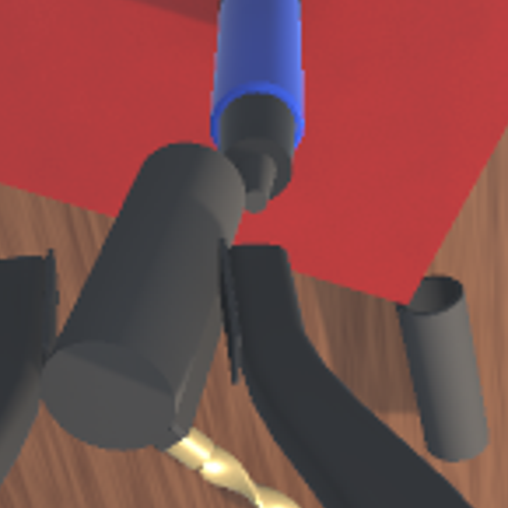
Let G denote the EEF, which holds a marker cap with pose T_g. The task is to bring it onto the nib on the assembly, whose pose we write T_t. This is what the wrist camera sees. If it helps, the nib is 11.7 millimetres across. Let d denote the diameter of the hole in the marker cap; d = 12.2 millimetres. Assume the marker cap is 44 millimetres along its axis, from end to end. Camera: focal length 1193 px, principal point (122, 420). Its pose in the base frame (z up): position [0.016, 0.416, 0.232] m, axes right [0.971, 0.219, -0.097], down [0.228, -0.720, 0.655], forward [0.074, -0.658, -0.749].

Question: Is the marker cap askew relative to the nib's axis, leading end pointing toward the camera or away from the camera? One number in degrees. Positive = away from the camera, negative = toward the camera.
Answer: 0

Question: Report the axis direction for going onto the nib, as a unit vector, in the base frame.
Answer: [0.00, 0.00, -1.00]

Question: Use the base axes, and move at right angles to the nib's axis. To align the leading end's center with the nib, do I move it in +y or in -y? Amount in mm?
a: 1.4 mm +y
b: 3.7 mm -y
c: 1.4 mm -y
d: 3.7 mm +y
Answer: c

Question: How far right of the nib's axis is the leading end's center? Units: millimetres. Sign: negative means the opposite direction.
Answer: -8.8

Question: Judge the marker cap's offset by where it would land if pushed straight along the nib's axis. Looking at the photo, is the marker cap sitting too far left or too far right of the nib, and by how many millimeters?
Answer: Too far left, 8.8 mm

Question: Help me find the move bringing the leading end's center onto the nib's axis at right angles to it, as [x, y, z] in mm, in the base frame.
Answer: [9.3, -1.4, 0.0]

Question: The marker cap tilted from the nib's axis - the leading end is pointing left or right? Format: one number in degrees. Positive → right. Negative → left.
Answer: 9

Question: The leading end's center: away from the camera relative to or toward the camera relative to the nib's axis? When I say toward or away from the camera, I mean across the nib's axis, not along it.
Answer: toward

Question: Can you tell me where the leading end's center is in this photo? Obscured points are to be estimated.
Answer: (190, 192)

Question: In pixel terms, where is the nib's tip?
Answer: (254, 202)

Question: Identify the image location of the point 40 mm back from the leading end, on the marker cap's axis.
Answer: (116, 374)

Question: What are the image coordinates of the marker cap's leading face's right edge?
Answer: (245, 199)

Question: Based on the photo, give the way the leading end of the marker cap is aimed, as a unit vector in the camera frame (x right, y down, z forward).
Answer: [0.24, -0.64, 0.73]

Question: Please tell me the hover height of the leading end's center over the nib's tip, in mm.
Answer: 4.0 mm

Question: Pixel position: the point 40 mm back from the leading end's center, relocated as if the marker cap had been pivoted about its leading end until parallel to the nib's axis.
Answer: (170, 379)
